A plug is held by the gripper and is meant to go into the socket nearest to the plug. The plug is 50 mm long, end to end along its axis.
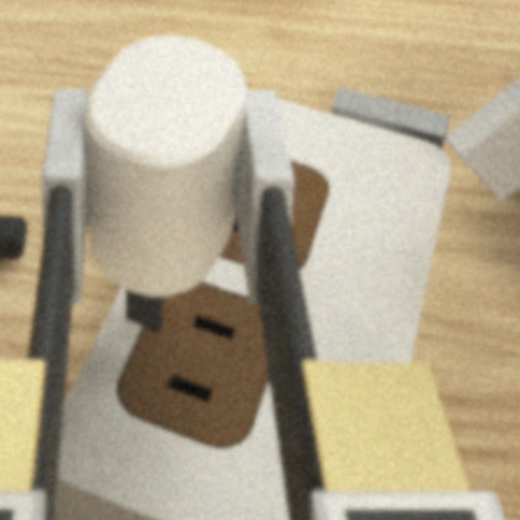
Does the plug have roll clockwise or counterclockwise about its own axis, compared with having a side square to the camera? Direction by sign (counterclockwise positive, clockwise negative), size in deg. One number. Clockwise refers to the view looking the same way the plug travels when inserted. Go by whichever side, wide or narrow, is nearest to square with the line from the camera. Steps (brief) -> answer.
Across its leading end, its midline runs from x=143, y=287 to x=176, y=301
Square to the camera, that would run from x=141, y=294 to x=177, y=295
So it's rolled about 24° clockwise
So: -24
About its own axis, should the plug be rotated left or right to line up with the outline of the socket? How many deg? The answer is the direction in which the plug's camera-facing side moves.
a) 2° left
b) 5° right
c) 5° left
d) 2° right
b
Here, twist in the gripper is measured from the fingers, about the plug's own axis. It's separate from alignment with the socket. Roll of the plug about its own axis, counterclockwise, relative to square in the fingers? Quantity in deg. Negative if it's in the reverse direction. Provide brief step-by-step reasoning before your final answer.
Across its leading end, its midline runs from x=143, y=287 to x=176, y=301
Square in the fingers, that would run from x=141, y=294 to x=177, y=294
So it's rolled about 26° clockwise
So: -26
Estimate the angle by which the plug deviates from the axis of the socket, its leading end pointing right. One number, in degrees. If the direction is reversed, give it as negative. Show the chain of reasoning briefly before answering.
Leading end at x=159, y=294
50 mm back along its center line: x=165, y=93
If it were straight, that would be at x=173, y=80
The difference has a component of 6.5 px left
At about 6.69 px/mm, that's 6.5 / 6.69 = 1.0 mm
Its back end leans asin(1.0 / 50) = 1° that way, so its leading end points right
So: +1
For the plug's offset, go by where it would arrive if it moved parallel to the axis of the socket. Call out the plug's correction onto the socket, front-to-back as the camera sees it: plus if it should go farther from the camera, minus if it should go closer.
-6.3 mm
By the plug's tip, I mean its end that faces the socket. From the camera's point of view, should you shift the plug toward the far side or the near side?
The near side
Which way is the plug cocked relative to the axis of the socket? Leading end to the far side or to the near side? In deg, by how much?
3° to the far side
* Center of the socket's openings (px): x=202, y=357
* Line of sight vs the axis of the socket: 35°
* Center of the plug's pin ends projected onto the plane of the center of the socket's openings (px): x=158, y=320
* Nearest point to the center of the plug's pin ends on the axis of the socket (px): x=204, y=331
